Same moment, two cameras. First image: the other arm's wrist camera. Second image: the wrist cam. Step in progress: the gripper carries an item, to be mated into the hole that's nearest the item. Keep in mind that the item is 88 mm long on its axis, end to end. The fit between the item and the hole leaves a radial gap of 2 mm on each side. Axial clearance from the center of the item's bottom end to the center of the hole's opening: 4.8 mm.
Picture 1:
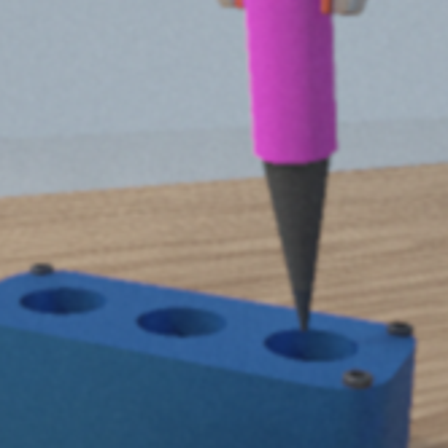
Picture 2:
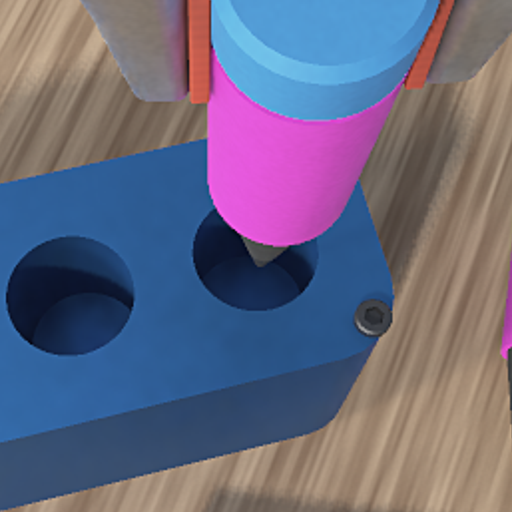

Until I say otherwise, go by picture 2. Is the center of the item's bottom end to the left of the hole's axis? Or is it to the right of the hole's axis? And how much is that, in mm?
1.1 mm right

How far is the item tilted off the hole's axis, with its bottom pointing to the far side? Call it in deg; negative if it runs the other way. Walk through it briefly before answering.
If it were straight, the item would be seen about 24° from end-on
It's seen about 15° from end-on
Its top leans 24 - 15 = 9° to the near side, so its bottom points to the far side
=> 9

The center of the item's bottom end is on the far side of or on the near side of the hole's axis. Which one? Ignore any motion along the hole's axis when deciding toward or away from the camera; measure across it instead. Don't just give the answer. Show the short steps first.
Picture 2: bottom at (260, 261), hole at (255, 252)
Picture 1: bottom at (304, 329), hole at (311, 344)
Let g be the gap along the axis, d the offset away from picture 2's camera, and s the offset to the right in picture 2
s ≈ 1.1 mm
In picture 2 it looks -1.5 mm out along the axis: 0.41 g + 0.91 d - 0.01 s = -1.5
In picture 1 it looks 3.3 mm out along the axis: 0.94 g + 0.26 d - 0.22 s = 3.3
Solving: g = 4.8 mm, d = -3.8 mm
=> Near side
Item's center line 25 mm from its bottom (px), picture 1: (299, 225)
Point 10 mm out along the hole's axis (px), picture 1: (313, 302)
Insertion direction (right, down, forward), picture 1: [-0.04, 0.98, 0.20]
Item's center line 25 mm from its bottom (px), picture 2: (270, 217)
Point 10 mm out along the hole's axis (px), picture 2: (258, 226)
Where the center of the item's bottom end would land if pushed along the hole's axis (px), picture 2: (258, 273)
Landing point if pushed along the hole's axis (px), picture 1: (303, 349)
